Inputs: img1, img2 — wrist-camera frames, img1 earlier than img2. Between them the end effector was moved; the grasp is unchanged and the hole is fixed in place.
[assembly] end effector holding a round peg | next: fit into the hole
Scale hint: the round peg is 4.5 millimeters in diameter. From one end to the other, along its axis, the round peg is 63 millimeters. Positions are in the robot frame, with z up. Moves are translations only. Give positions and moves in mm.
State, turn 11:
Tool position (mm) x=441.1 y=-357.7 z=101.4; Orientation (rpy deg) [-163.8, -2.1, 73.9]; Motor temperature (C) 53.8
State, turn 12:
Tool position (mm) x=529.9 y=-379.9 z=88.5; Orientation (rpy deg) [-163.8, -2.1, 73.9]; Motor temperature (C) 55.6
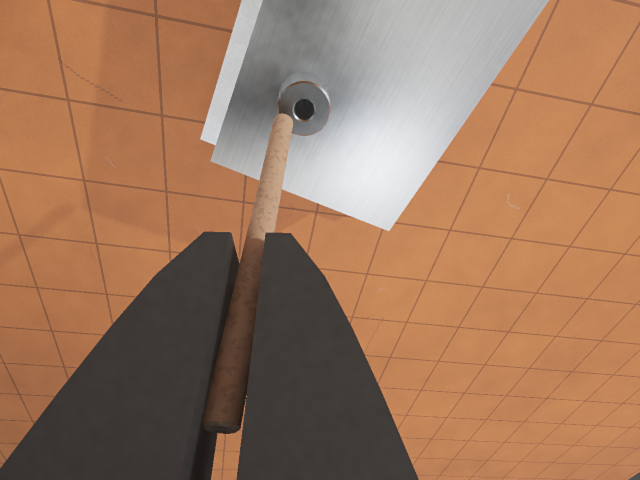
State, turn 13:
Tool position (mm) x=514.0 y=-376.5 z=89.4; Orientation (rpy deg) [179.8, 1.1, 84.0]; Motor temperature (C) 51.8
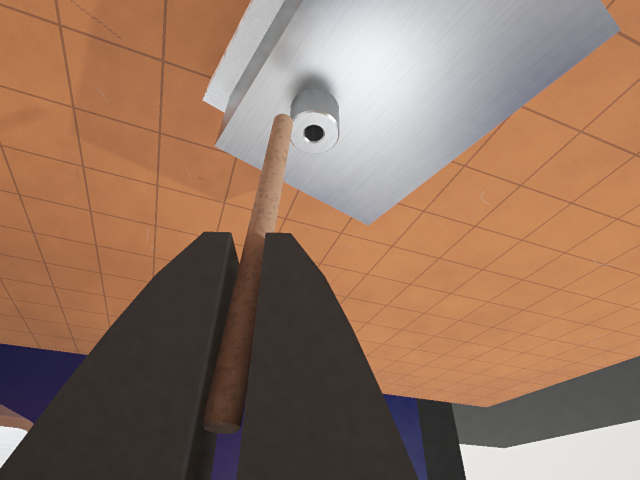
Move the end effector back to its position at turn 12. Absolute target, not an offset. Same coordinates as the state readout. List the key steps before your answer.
Now at x=514.0 y=-376.5 z=89.4
Move by x=15.9 y=-3.4 z=-0.9
x: 514.0 + 15.9 = 529.9
y: -376.5 - 3.4 = -379.9
z: 89.4 - 0.9 = 88.5
Final answer: x=529.9 y=-379.9 z=88.5
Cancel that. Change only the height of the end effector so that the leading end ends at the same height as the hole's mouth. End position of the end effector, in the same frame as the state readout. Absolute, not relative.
x=514.0 y=-376.5 z=85.4
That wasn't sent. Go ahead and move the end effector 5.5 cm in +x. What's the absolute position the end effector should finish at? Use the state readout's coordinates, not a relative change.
x=569.0 y=-376.5 z=89.4
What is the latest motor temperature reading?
51.8 C
